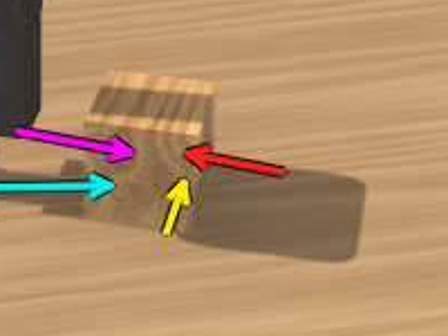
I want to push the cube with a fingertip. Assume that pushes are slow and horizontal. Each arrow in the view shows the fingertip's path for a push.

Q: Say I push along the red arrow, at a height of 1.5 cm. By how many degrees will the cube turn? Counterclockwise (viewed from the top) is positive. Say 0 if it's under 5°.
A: 0
